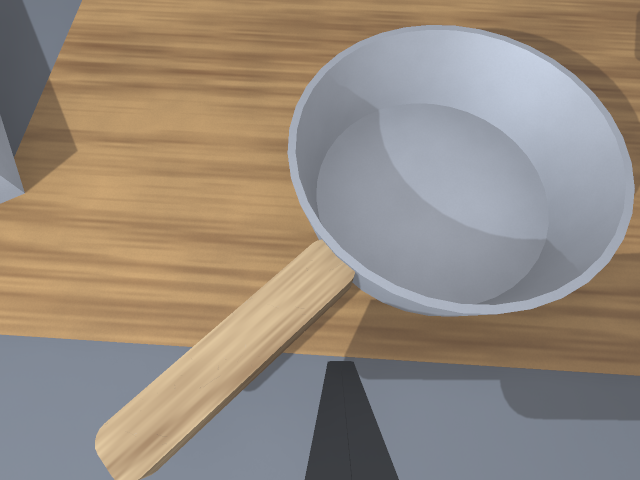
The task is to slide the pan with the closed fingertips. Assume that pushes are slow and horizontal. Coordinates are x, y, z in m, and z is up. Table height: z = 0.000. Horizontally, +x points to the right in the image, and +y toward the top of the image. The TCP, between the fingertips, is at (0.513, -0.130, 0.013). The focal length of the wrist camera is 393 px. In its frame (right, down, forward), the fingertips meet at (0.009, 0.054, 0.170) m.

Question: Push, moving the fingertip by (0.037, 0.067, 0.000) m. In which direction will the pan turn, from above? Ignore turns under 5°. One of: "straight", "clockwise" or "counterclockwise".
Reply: straight

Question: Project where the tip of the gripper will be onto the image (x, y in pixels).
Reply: (410, 223)

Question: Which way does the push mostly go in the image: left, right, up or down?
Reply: up

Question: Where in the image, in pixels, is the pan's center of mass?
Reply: (428, 190)

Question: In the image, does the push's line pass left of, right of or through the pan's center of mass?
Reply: Through it

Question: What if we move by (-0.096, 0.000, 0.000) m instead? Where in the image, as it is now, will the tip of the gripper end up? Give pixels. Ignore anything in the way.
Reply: (119, 364)
